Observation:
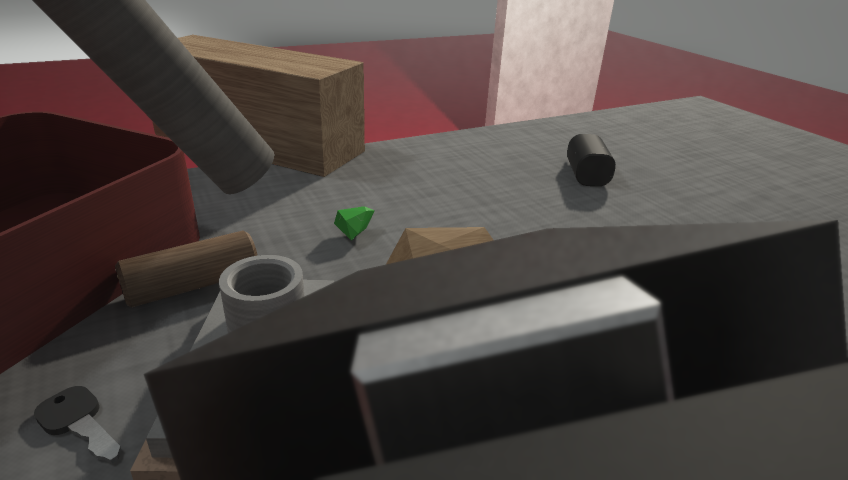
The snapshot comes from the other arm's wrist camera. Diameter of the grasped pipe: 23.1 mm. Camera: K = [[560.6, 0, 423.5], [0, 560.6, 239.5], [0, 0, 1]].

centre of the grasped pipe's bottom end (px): (247, 170)
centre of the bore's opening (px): (261, 276)
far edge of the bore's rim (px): (259, 261)
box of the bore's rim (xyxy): [231, 260, 291, 293]
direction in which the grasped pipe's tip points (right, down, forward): [0.43, 0.62, 0.66]
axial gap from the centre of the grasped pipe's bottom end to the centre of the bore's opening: 46.3 mm
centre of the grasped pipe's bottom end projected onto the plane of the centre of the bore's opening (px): (261, 276)
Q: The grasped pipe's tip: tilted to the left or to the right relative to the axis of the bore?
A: right
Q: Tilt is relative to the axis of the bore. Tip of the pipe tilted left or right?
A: Right
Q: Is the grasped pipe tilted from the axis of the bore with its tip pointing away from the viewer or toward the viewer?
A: away
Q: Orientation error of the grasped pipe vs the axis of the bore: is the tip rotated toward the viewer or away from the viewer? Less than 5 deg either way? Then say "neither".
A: away
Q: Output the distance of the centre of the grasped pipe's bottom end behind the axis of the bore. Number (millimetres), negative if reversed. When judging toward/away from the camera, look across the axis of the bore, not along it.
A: -0.1
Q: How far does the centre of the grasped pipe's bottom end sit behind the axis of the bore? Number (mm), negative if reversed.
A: -0.1
